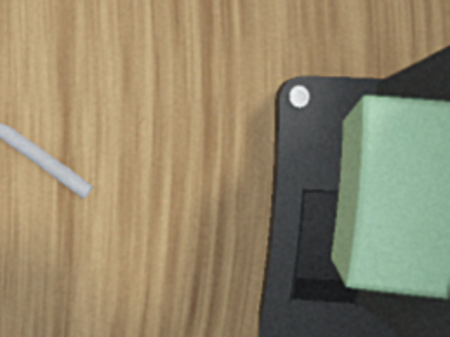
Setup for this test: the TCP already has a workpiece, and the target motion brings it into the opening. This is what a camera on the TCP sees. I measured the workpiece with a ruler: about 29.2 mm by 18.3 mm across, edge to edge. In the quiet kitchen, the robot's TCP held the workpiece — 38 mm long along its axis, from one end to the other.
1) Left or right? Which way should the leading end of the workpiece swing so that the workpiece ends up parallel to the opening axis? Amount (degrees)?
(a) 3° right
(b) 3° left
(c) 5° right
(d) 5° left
d

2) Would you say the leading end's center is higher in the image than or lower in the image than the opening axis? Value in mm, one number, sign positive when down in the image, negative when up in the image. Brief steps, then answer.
Leading end at [377, 193], opening at [332, 250]
Gap along the axis ≈ 30.8 mm
Pushed straight in, it lands at [352, 173]
Its miss has a component of 78.4 px up in the image
Scale that way ≈ 3.74 px/mm
Offset = 78.4 / 3.74 = 21.0 mm
Final answer: -21.0

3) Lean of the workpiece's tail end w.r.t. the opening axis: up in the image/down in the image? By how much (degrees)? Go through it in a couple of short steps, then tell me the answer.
Leading end at [377, 193]
30 mm back along its center line: [403, 195]
If it were straight, that would be at [414, 223]
The difference has a component of 26.5 px up in the image
At about 6.12 px/mm, that's 26.5 / 6.12 = 4.3 mm
Its tail end leans asin(4.3 / 30) = 8° that way, so its leading end points down in the image
Final answer: 8° up

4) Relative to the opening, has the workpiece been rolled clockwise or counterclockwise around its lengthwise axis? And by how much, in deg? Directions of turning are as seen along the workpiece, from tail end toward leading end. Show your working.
Across its leading end, its midline runs from [369, 258] to [381, 127]
Matched to the opening, that would run from [371, 258] to [379, 127]
So it's rolled about 2° clockwise
Final answer: 2° clockwise

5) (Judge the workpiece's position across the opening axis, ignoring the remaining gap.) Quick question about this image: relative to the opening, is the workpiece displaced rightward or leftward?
It's displaced rightward.

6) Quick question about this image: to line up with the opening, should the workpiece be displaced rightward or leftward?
It should be displaced leftward.

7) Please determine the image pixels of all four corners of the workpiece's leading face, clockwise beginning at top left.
[346, 125], [415, 130], [403, 262], [335, 254]
